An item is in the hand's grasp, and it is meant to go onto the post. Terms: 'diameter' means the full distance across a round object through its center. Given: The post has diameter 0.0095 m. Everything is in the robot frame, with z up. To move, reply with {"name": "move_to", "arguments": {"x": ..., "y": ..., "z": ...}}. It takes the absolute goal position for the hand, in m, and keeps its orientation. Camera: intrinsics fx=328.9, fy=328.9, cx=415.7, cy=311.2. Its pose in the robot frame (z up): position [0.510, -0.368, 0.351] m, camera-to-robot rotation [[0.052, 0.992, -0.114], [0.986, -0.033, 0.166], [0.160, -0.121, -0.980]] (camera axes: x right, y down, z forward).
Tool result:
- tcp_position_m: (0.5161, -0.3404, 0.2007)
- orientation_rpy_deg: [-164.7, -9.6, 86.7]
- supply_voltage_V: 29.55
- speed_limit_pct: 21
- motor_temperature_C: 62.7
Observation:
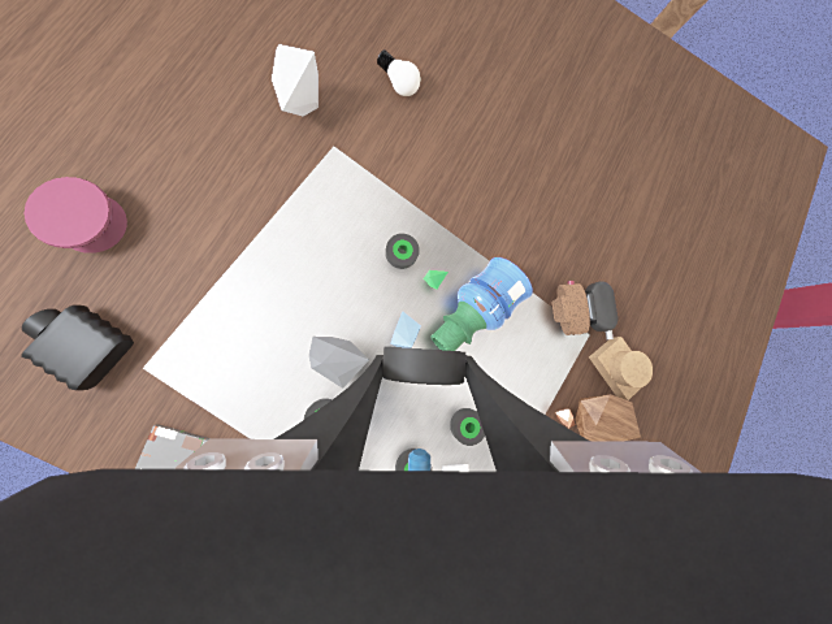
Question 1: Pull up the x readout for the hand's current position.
0.5161
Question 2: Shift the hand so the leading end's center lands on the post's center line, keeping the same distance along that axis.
{"name": "move_to", "arguments": {"x": 0.5170, "y": -0.3421, "z": 0.2053}}
